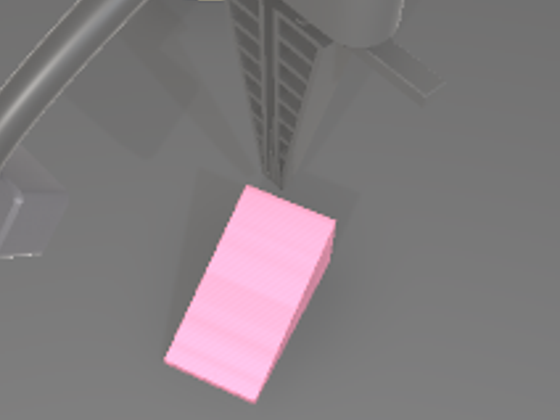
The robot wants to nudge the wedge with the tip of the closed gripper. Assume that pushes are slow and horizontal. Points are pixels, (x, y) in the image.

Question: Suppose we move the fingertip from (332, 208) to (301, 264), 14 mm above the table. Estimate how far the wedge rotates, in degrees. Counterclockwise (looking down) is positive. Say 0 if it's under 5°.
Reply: -23
